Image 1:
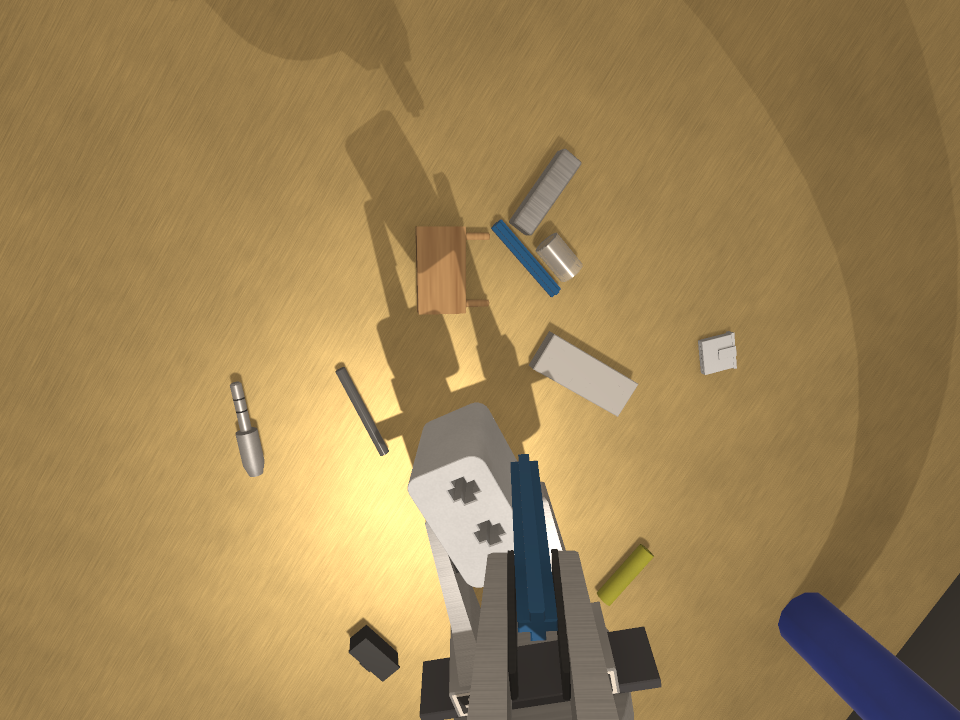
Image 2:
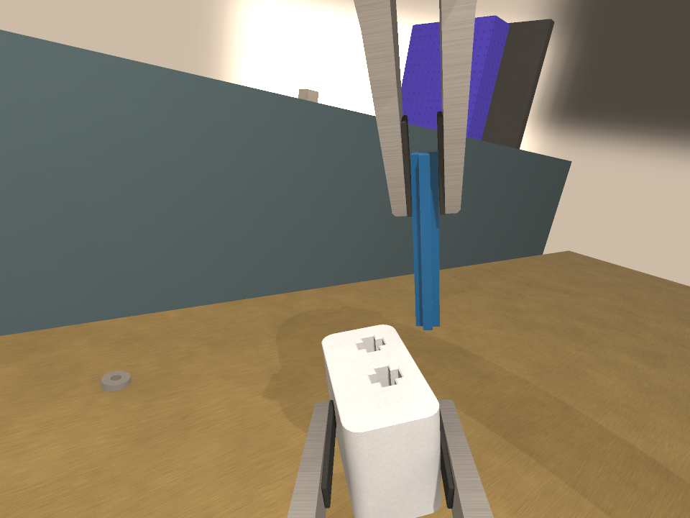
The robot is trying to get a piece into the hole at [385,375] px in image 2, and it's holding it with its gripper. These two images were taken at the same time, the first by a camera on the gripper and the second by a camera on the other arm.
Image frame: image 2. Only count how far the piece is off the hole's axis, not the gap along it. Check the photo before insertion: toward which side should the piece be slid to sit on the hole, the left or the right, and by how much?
The left, 14.1 mm
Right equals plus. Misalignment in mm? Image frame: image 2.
14.1 mm
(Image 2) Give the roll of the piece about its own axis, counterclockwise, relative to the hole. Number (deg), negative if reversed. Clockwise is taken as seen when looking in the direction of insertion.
-22
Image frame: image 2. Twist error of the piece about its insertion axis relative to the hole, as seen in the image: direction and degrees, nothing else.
clockwise 22°
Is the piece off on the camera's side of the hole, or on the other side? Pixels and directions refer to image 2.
the other side
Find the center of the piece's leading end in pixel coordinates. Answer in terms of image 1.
(524,465)
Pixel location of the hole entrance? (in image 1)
(489,533)
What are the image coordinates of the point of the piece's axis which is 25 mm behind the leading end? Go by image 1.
(528,520)
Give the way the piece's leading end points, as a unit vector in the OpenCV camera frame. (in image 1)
[0.03, -0.38, 0.93]
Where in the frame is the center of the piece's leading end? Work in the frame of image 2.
(427,324)
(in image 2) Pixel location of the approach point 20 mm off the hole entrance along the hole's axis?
(380,314)
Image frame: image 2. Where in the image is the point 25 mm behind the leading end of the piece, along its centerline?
(426,255)
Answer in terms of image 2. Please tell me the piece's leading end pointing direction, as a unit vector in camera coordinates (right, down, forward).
[0.09, 0.93, 0.36]
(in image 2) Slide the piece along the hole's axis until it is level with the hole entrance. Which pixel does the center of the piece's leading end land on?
(428,329)
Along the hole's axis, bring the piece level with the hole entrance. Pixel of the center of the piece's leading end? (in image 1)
(523,461)
